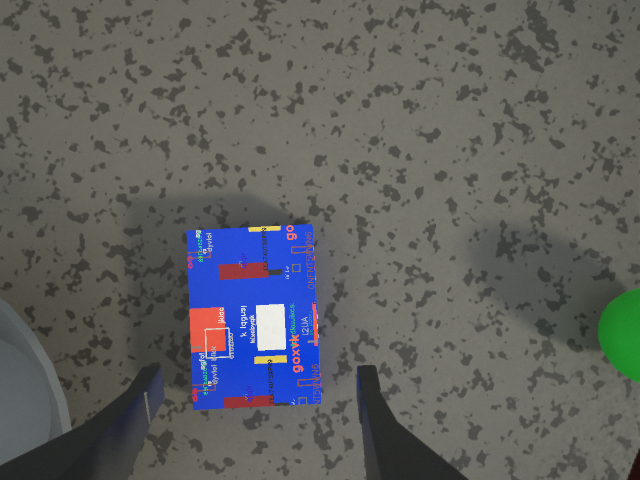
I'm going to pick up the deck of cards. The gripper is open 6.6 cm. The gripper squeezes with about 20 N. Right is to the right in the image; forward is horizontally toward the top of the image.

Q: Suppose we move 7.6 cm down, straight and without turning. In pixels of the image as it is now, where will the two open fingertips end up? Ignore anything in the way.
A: [216, 342] and [345, 342]

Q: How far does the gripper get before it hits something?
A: About 5.2 cm
